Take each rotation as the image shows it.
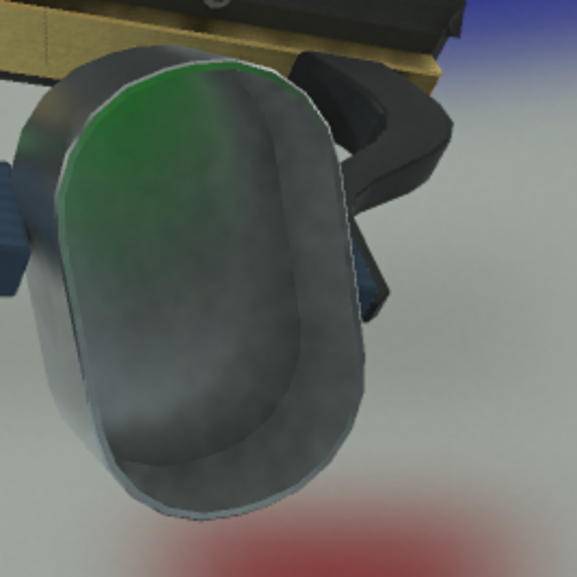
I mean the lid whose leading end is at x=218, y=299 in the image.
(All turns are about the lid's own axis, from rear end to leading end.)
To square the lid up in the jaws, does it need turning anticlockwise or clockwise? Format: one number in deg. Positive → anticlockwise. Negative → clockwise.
-21.2
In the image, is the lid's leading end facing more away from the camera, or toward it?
toward
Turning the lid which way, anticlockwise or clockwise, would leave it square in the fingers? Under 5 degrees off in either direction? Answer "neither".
clockwise
